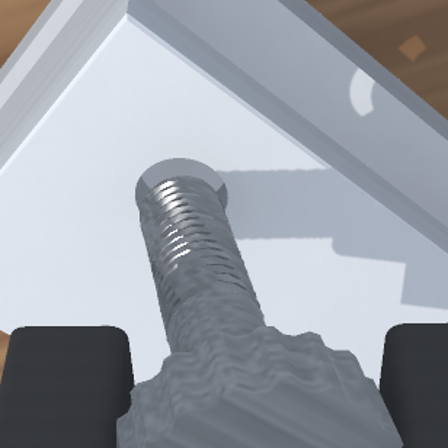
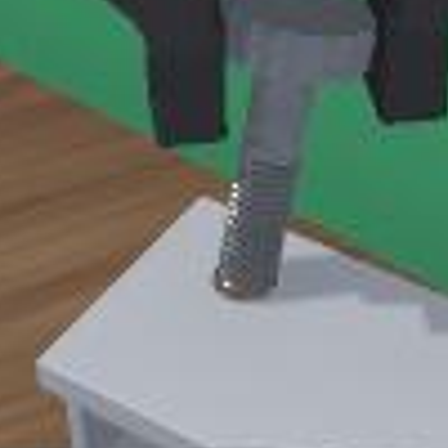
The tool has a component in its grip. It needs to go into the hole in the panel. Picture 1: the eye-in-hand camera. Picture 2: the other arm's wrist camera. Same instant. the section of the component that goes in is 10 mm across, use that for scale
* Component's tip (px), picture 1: [180, 212]
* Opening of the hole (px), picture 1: [181, 197]
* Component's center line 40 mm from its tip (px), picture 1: [245, 430]
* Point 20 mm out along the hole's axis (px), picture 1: [173, 315]
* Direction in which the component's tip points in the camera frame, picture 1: [-0.17, -0.64, 0.75]
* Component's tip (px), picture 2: [245, 278]
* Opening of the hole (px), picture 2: [245, 278]
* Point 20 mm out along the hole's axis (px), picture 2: [244, 186]
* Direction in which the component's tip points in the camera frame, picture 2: [-0.14, 0.86, 0.49]
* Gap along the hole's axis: 1.3 mm
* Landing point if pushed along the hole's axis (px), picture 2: [245, 284]
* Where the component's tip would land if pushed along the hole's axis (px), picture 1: [181, 205]
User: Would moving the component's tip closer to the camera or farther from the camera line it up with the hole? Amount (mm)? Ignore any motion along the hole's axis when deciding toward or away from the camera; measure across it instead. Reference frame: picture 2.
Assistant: Farther, 1.2 mm
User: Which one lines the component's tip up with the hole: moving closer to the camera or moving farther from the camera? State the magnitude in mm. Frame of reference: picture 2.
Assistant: Farther, 1.2 mm
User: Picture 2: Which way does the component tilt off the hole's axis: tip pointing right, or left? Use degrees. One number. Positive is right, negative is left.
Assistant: -10
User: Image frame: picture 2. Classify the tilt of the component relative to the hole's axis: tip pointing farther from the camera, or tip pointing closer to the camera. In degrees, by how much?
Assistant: Closer, 11°
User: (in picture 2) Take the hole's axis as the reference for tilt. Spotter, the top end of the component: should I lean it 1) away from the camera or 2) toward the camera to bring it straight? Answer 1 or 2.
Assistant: 2
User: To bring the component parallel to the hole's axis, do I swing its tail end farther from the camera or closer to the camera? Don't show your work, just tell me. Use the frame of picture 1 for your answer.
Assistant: Farther
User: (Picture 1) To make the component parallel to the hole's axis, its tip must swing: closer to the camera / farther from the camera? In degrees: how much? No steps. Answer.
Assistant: Closer, 10°
